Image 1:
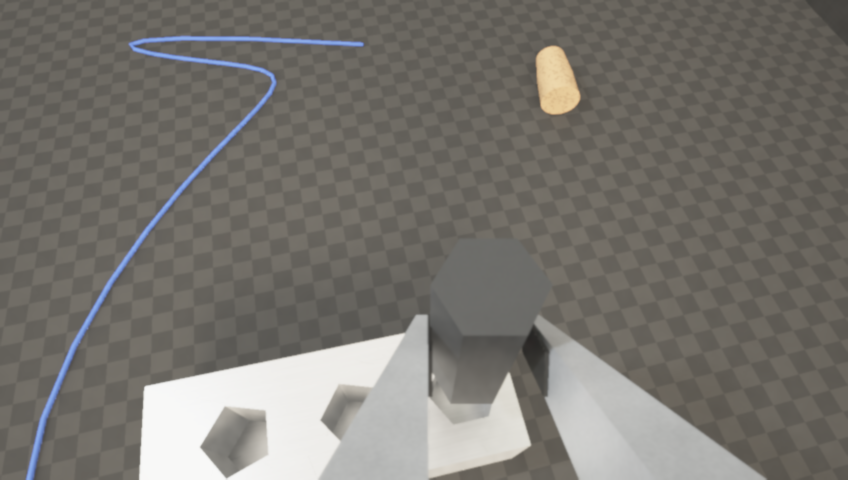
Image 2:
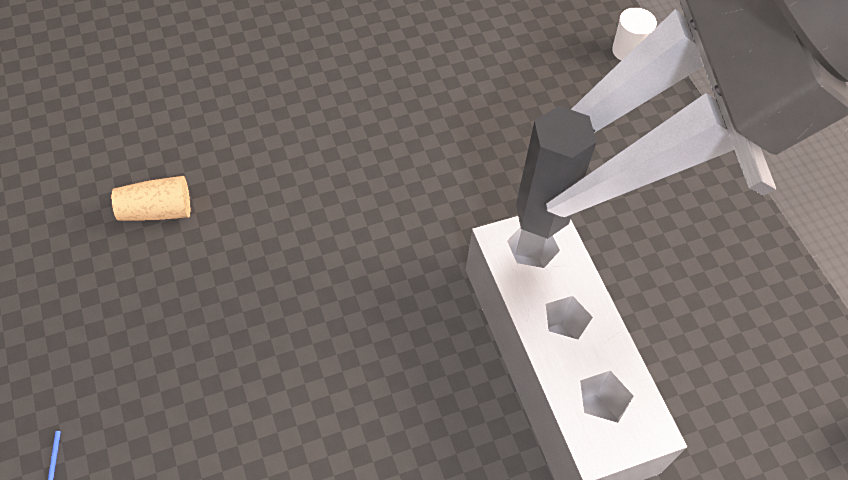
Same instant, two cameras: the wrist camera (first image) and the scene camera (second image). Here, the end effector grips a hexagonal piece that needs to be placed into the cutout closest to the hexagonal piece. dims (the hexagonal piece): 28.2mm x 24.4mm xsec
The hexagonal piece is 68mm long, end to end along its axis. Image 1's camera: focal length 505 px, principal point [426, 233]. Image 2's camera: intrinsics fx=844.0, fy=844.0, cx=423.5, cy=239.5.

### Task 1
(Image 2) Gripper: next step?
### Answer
Turn the hexagonal piece 12° anticlockwise, as seen from its back end. Then push it straight in.
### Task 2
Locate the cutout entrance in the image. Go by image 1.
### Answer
[463, 388]
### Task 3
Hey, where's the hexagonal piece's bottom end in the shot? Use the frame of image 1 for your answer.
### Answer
[470, 367]
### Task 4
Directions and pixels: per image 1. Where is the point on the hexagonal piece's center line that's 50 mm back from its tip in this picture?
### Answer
[484, 314]
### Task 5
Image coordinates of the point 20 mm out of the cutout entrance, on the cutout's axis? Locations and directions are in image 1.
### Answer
[467, 376]
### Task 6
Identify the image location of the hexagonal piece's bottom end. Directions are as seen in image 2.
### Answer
[542, 214]
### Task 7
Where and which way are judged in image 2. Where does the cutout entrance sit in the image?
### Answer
[533, 245]
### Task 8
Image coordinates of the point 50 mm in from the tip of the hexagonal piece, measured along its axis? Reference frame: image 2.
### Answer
[558, 156]
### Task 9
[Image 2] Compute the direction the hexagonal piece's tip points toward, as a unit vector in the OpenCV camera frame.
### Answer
[-0.02, 0.50, 0.87]
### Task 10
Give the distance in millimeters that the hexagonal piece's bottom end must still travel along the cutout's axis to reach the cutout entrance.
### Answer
30.7 mm
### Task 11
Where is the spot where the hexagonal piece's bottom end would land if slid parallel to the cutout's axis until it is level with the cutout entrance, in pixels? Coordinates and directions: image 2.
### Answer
[533, 245]
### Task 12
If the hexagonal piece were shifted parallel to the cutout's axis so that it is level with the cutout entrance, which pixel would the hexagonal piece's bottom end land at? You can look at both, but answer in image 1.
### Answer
[463, 387]
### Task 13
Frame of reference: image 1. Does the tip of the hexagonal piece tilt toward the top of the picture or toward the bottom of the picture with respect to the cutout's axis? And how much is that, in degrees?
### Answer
down, 1°
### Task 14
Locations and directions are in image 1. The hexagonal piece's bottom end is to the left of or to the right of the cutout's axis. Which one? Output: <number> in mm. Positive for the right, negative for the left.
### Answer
0.0
